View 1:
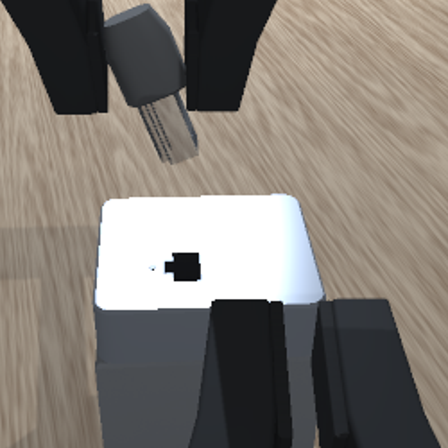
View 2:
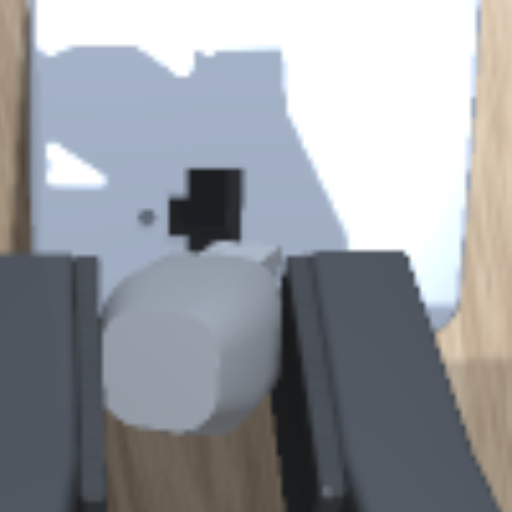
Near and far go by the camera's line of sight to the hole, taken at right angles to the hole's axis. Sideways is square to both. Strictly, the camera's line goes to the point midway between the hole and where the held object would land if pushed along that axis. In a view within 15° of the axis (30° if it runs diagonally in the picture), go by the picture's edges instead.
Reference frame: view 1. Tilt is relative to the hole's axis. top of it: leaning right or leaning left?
left
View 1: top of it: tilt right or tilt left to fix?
right
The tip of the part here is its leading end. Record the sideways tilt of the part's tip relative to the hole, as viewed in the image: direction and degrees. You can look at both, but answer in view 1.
Right, 21°
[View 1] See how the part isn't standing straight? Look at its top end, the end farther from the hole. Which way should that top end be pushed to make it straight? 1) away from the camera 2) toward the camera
2
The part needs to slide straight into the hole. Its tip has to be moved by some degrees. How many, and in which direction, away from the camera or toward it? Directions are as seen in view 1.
8 degrees, away from the camera.
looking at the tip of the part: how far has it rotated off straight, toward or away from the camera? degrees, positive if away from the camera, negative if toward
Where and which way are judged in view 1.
-8°
